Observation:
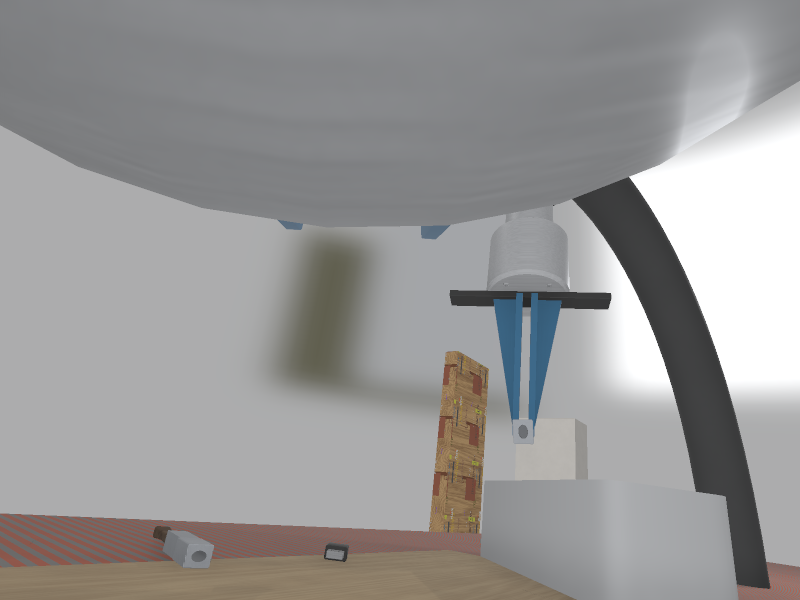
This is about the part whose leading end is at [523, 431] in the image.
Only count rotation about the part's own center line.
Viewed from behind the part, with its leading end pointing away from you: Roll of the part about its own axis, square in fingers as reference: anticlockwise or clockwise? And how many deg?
4 degrees clockwise
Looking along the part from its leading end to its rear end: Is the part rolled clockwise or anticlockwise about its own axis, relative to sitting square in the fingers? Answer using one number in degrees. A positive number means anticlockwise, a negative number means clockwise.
4
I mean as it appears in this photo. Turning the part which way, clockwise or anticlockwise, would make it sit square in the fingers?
Clockwise
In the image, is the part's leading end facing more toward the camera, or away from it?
Toward
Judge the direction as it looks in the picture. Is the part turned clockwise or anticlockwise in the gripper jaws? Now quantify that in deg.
4 degrees anticlockwise
